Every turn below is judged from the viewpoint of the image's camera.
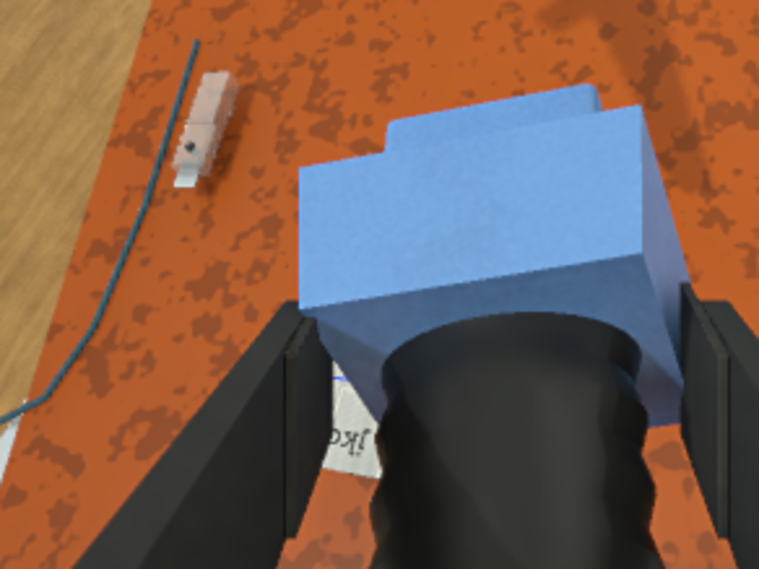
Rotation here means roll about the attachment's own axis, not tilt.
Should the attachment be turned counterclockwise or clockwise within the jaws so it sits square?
Clockwise
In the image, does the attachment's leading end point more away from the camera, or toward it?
Away
